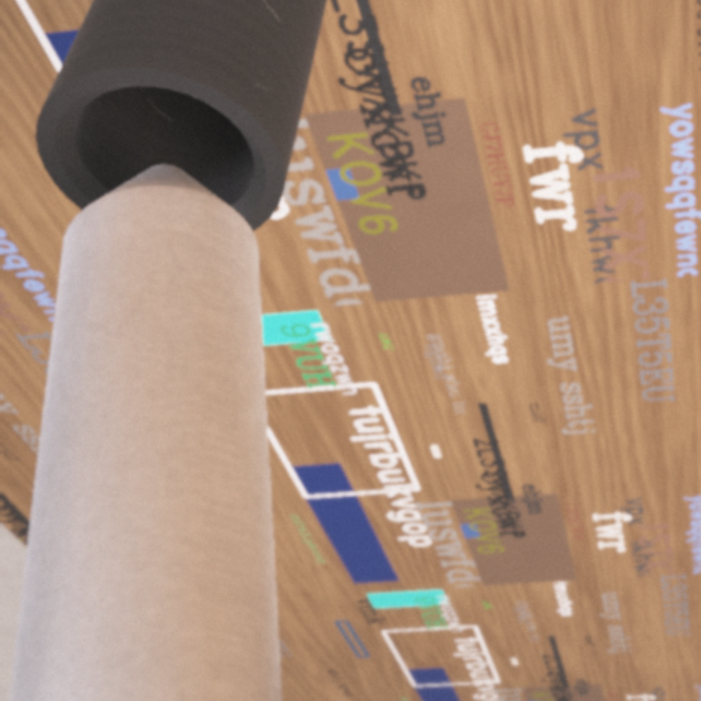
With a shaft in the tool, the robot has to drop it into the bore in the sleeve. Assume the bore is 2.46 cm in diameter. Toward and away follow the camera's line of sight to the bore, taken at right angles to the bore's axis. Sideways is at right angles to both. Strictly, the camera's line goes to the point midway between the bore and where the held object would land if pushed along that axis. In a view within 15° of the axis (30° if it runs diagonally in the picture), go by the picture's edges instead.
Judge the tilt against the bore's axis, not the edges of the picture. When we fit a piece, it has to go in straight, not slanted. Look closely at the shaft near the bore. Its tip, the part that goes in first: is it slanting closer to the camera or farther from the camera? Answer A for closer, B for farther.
B
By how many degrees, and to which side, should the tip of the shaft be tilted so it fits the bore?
10° to the right
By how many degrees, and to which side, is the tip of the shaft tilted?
10° to the left
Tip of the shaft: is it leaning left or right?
Left.
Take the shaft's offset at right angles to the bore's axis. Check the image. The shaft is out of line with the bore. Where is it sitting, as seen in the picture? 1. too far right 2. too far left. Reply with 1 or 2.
1
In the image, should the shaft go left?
Yes
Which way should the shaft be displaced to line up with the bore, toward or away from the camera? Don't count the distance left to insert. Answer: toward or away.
away
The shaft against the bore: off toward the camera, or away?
toward the camera
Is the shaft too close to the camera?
Yes.
